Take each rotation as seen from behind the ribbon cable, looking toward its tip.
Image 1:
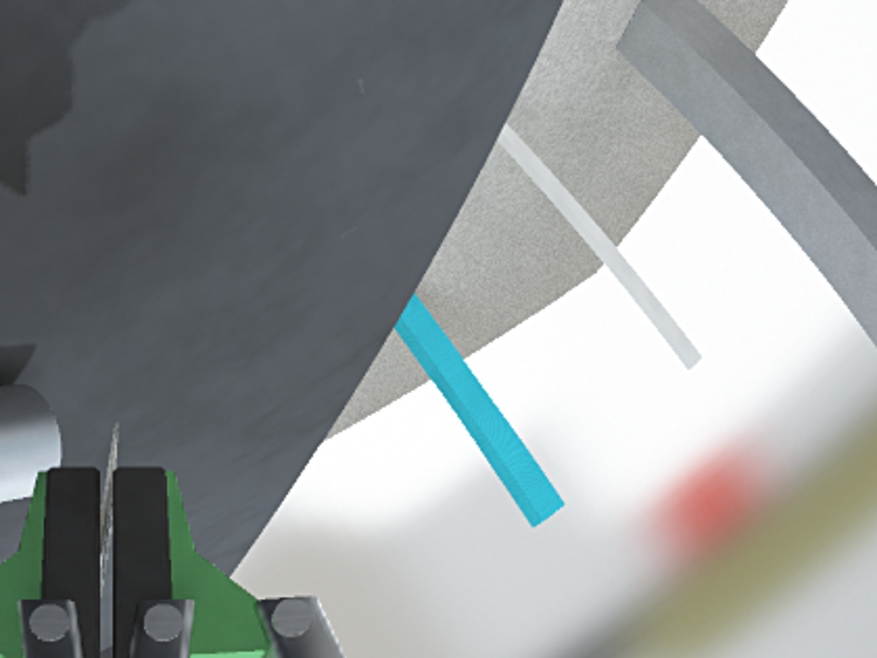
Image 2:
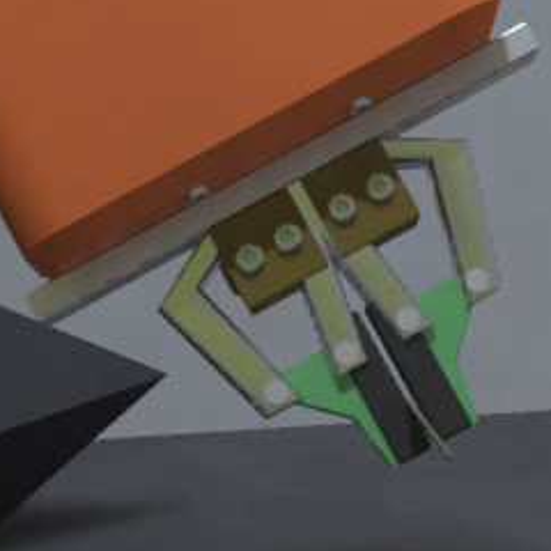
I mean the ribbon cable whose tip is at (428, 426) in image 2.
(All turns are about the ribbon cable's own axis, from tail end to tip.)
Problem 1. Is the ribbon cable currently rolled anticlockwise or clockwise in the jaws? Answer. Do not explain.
clockwise
